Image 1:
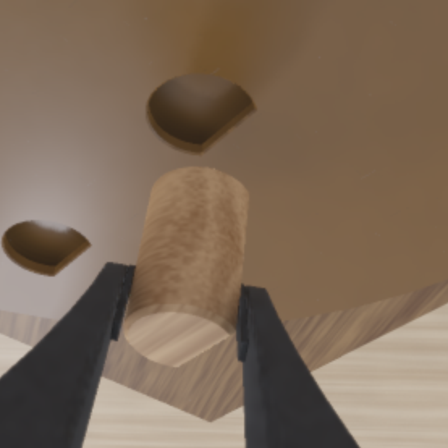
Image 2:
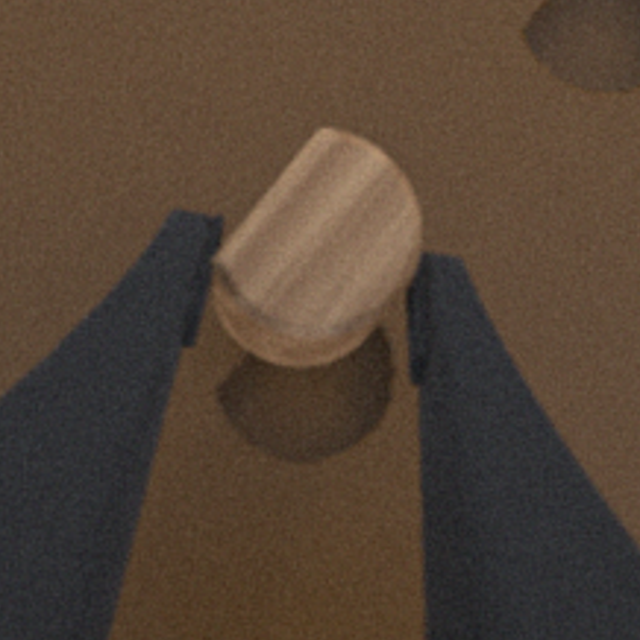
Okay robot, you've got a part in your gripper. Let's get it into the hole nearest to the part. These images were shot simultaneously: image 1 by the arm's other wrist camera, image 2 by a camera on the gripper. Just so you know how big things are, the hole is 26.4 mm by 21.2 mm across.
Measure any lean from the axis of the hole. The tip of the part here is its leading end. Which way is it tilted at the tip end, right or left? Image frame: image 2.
left
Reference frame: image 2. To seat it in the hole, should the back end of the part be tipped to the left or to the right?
left
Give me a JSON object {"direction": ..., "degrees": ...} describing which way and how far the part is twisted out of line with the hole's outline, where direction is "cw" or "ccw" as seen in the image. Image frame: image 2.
{"direction": "ccw", "degrees": 2.2}
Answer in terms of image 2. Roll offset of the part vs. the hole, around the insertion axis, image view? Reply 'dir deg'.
ccw 2.2
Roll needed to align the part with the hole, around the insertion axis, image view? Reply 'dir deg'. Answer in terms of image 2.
cw 2.2
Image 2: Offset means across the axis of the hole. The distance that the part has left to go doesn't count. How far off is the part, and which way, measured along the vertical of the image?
11.1 mm toward the top
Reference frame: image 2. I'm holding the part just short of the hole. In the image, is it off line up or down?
up
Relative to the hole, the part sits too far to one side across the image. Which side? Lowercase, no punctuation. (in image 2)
left
